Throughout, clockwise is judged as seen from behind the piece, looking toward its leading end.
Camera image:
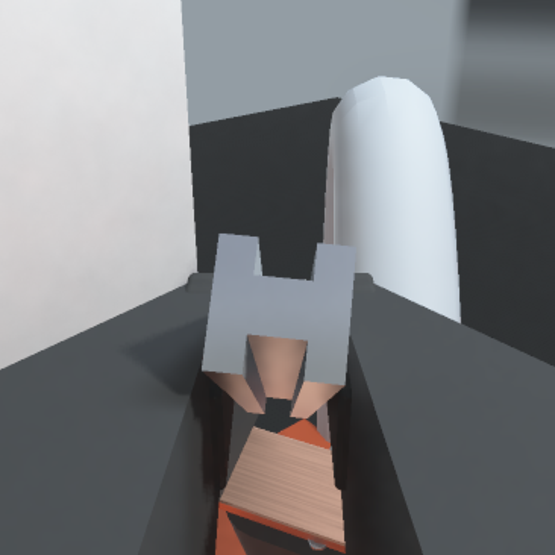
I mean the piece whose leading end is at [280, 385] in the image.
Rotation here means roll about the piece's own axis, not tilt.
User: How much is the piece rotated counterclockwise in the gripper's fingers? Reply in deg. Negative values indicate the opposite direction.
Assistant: -6
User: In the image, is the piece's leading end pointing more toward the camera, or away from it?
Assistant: Away
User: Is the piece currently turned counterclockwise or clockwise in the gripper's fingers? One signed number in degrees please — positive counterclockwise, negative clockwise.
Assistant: -6
